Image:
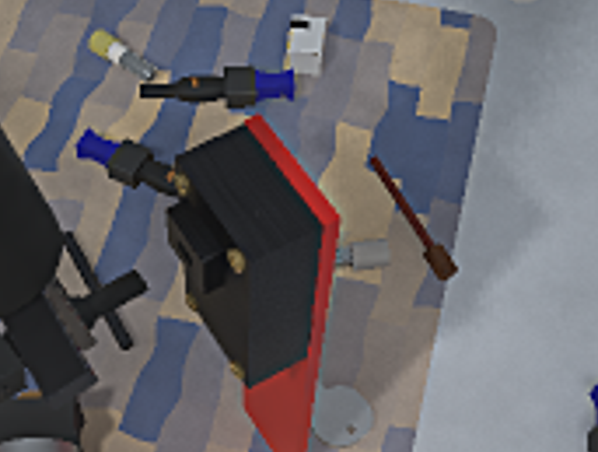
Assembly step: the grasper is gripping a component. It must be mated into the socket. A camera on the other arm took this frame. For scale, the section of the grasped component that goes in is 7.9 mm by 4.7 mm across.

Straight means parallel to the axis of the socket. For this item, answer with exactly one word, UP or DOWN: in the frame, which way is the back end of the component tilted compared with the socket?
DOWN
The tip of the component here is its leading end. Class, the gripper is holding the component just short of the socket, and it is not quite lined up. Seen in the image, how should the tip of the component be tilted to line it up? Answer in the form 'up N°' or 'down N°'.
down 2°
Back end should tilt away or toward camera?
away
